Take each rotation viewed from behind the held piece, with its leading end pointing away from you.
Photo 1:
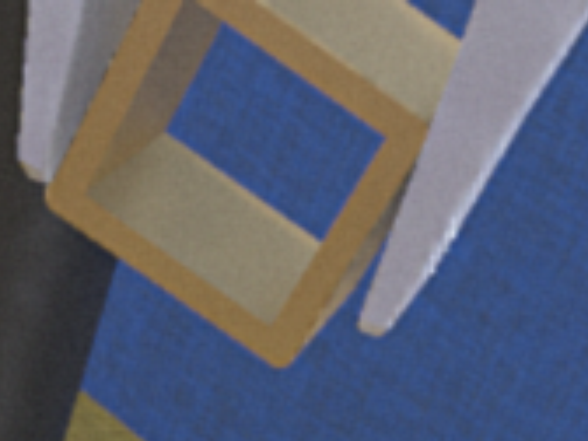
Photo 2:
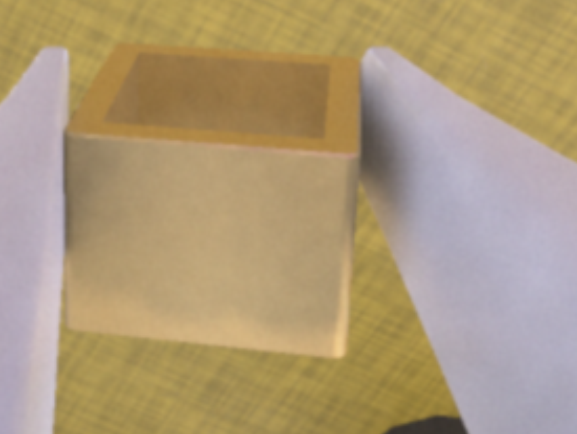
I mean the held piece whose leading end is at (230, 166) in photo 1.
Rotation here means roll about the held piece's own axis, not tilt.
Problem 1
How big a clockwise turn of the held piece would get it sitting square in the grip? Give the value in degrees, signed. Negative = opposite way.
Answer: 11
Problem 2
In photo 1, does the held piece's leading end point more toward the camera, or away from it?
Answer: Toward
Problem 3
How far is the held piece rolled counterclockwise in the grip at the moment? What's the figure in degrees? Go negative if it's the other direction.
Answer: 11
